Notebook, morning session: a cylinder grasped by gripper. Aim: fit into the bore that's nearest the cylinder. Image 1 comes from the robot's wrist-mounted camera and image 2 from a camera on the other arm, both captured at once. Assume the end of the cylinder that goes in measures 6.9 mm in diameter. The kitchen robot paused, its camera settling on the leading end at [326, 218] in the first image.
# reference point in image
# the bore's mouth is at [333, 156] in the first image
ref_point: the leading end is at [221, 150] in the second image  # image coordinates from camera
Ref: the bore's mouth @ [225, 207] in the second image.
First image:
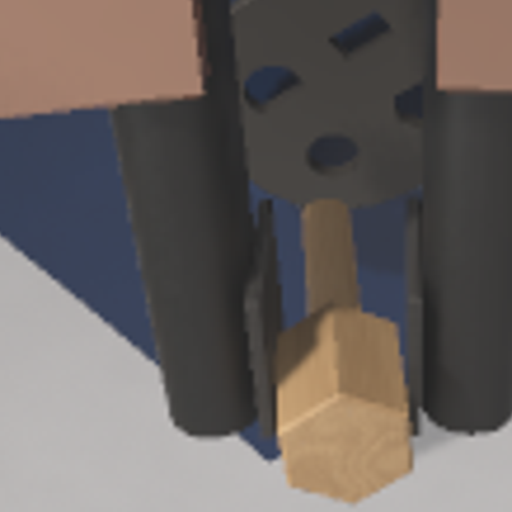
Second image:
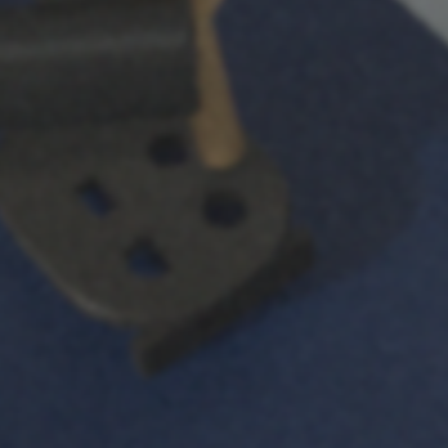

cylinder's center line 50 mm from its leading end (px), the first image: [344, 422]
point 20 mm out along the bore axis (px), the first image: [330, 226]
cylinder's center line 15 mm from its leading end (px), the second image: [204, 86]
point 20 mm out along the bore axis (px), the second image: [214, 133]
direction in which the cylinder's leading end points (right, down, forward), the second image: [0.08, 0.64, 0.76]
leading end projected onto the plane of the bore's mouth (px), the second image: [230, 211]
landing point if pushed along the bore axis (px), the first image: [328, 160]
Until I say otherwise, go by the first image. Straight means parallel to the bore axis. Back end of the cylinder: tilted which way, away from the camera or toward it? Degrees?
Toward the camera, 5°
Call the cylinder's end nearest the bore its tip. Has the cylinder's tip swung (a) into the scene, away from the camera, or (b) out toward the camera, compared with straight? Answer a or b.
a
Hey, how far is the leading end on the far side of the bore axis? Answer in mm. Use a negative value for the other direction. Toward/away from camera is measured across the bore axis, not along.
0.9
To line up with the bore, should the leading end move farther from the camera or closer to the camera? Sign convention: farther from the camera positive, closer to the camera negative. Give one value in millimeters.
-0.9
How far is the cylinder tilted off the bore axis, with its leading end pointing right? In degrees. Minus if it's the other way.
-3
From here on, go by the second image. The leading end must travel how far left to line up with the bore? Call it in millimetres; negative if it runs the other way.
0.8
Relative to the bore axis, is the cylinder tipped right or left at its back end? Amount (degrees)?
left, 5 degrees
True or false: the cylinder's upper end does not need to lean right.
false
